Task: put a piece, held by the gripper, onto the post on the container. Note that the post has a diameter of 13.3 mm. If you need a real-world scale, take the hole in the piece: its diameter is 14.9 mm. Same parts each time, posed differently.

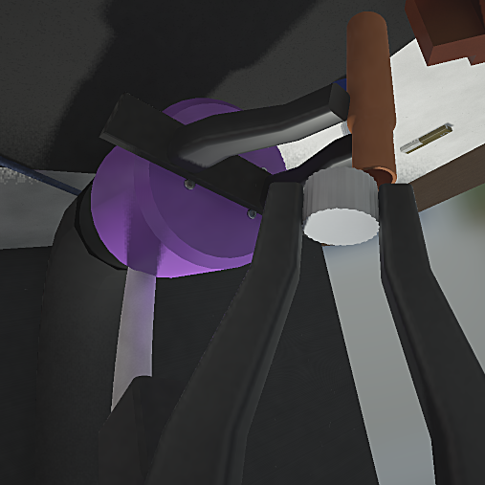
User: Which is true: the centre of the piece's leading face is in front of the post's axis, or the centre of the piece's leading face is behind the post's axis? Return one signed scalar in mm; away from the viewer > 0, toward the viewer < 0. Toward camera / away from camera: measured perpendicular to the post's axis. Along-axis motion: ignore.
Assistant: -5.5
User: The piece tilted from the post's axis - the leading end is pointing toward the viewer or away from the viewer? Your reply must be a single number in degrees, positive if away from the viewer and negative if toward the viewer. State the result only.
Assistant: 0
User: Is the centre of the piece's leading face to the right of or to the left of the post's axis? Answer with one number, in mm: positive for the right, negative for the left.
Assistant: -9.7

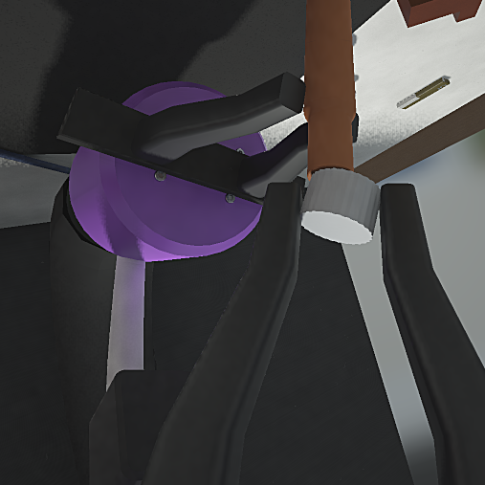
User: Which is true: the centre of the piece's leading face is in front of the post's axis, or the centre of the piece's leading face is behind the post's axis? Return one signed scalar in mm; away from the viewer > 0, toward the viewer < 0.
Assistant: -0.2
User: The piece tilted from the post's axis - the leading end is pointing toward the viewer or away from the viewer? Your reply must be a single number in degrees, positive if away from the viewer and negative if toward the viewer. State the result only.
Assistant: 0
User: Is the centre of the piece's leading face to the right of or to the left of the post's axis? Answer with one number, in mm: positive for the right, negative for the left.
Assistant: 4.3

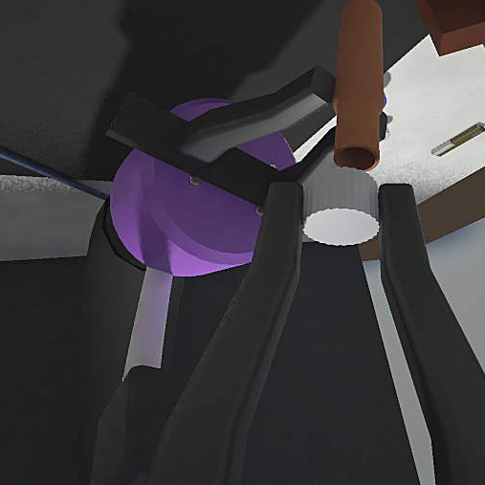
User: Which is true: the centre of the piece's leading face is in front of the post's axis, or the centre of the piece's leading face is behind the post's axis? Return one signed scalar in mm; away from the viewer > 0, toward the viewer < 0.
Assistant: 2.7
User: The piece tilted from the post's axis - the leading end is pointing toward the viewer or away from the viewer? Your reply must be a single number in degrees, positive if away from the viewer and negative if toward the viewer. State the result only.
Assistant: -2
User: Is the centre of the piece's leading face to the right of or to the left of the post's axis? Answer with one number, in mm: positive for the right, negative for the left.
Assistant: -3.9

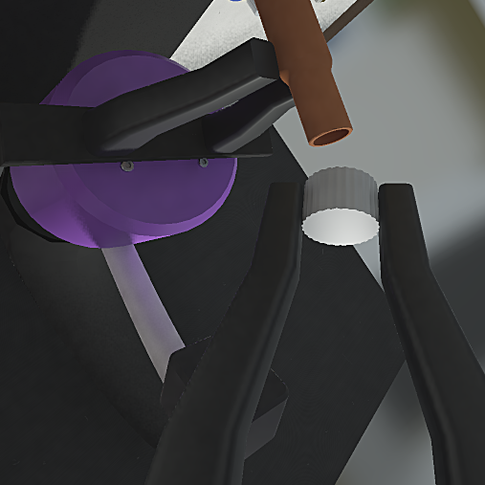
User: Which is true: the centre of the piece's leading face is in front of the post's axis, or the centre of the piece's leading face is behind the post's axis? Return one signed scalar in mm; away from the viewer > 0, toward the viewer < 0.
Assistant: 1.2
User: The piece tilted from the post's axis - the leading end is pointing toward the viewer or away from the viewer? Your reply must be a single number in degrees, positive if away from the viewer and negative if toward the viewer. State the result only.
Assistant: 26
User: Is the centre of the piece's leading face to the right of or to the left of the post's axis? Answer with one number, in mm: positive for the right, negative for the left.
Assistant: -2.2

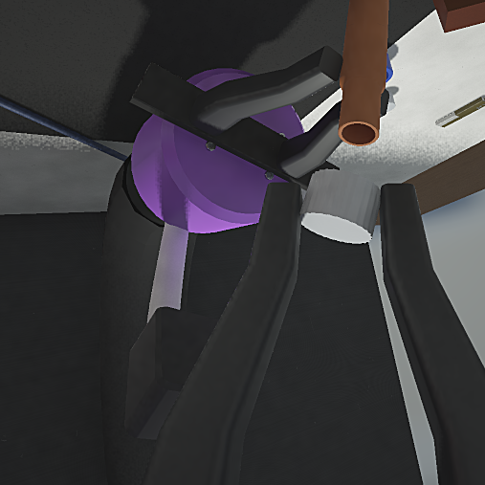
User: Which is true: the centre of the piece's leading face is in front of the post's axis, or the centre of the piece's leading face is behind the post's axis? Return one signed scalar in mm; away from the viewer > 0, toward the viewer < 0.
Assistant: -5.2
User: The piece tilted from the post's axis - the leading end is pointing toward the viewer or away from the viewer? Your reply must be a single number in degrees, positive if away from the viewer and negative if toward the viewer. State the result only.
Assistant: -7
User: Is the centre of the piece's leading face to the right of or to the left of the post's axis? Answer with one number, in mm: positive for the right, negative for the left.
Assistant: -2.2
